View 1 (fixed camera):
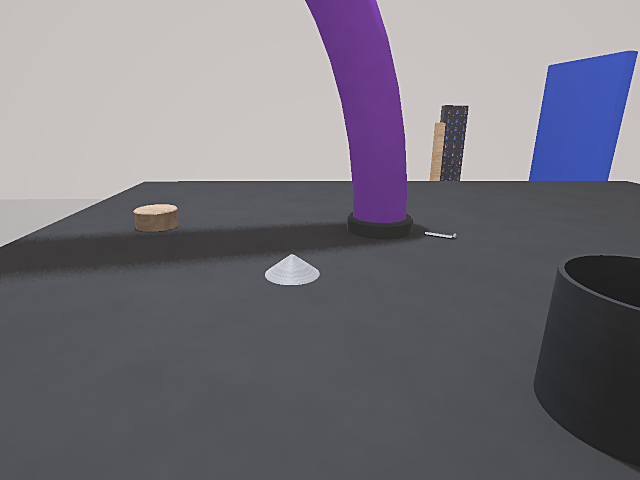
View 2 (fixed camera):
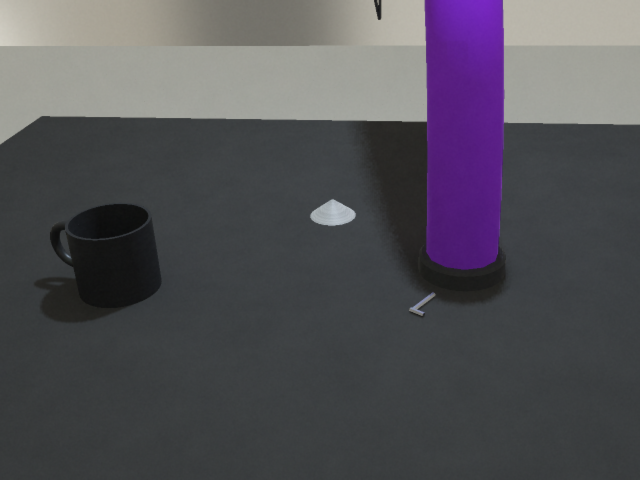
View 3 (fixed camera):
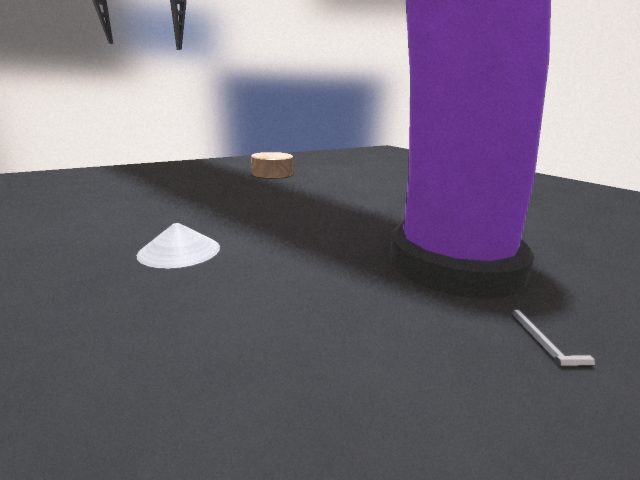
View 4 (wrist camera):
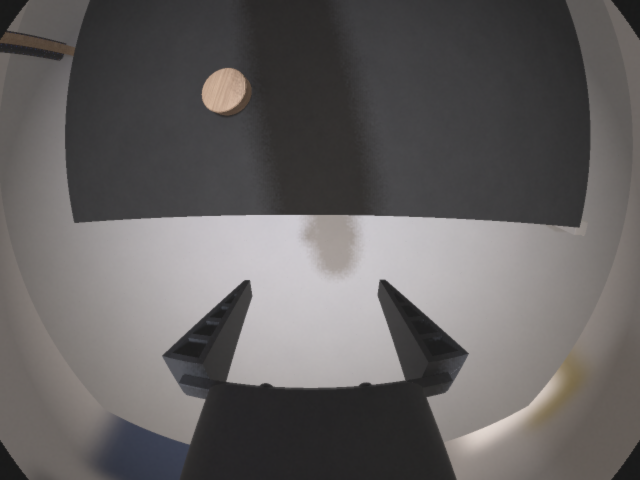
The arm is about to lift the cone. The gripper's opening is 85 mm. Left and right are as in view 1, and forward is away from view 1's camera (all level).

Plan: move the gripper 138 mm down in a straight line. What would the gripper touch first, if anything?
Nothing
